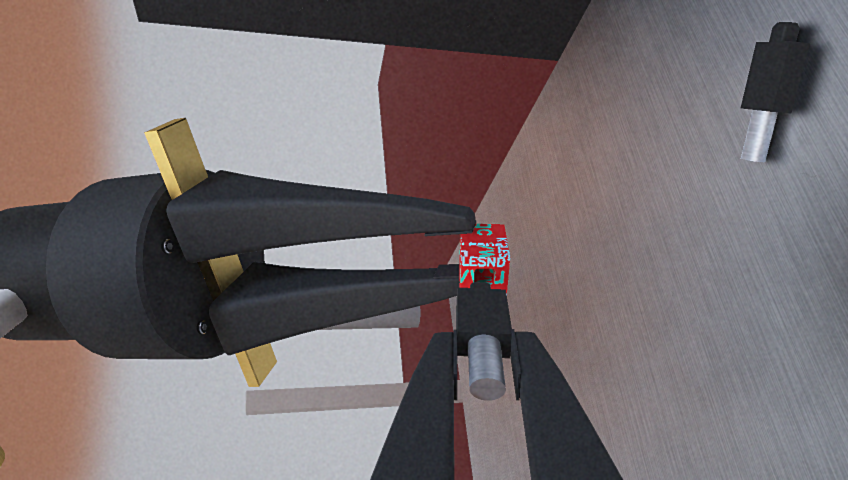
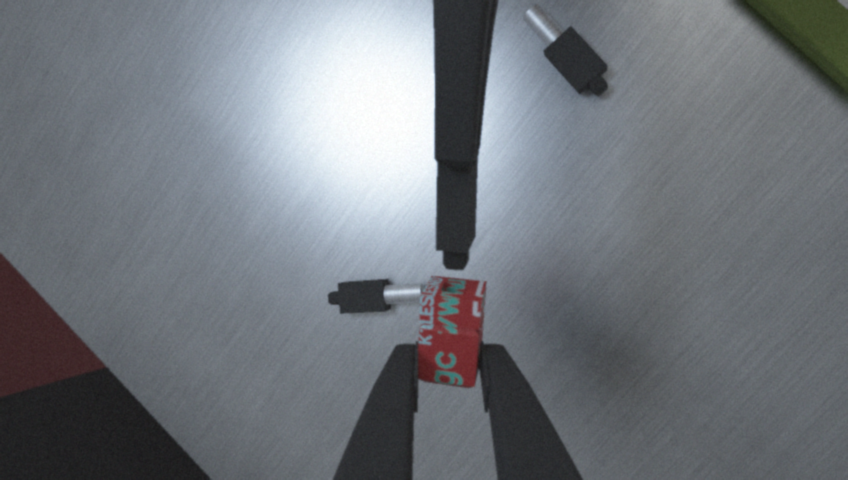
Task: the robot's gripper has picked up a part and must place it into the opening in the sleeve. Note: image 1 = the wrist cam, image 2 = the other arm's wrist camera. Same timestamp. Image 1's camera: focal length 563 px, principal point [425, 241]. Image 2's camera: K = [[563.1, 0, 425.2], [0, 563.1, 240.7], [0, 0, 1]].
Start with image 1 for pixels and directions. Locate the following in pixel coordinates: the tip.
[479, 288]
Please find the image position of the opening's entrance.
[484, 277]
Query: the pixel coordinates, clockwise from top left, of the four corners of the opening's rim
[474, 268], [495, 268], [494, 286], [473, 286]
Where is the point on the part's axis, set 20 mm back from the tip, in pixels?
[482, 328]
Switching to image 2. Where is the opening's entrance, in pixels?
[455, 288]
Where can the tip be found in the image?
[455, 267]
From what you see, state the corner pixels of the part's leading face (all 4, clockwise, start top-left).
[448, 263], [466, 265], [463, 270], [445, 269]
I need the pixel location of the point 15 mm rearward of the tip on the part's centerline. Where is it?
[457, 206]
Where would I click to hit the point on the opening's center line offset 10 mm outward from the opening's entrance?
[457, 249]
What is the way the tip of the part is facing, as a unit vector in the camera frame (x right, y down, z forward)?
[-0.01, 0.96, 0.28]
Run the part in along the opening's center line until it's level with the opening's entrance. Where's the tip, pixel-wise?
[454, 290]
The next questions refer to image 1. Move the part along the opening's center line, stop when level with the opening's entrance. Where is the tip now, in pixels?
[478, 277]
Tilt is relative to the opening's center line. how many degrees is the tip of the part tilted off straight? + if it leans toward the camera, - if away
-2°
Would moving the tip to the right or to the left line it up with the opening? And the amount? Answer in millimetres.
1.7 mm right
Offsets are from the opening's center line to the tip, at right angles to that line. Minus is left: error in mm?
-1.7 mm
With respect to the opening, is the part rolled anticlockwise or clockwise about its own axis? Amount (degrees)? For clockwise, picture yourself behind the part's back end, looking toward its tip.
1° clockwise
